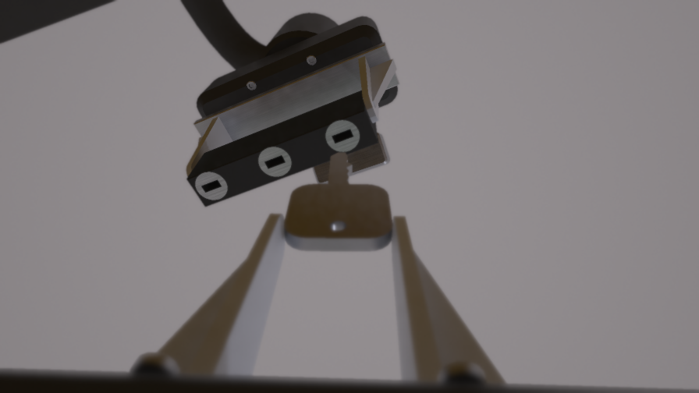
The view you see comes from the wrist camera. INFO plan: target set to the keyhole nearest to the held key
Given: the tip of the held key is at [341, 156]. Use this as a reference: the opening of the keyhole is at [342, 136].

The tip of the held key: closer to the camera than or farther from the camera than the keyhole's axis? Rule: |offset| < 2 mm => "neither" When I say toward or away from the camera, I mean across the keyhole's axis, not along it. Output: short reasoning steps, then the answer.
Tip at [341, 156], keyhole at [342, 136]
Gap along the axis ≈ 26.6 mm
Pushed straight in, it lands at [343, 126]
Its miss has a component of 9.7 px closer to the camera
Scale that way ≈ 2.44 px/mm
Offset = 9.7 / 2.44 = 4.0 mm
Answer: closer
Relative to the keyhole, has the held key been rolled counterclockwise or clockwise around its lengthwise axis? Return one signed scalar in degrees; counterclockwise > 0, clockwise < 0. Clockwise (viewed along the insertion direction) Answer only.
-22
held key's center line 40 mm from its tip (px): [338, 223]
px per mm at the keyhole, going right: 2.6
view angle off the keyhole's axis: 22 degrees
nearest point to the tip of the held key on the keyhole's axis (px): [341, 166]
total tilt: 0 degrees
